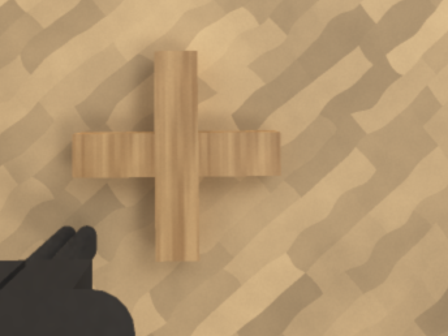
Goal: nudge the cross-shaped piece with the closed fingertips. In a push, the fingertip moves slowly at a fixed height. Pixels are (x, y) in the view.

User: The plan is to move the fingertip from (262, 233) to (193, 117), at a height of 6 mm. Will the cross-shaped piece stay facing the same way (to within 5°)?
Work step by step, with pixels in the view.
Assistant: In the view, it goes mostly up.
The center of mass is at (177, 153).
The push's line passes right of the center of mass.
Pushing up, right of the center of mass, turns it counterclockwise.
Answer: No.
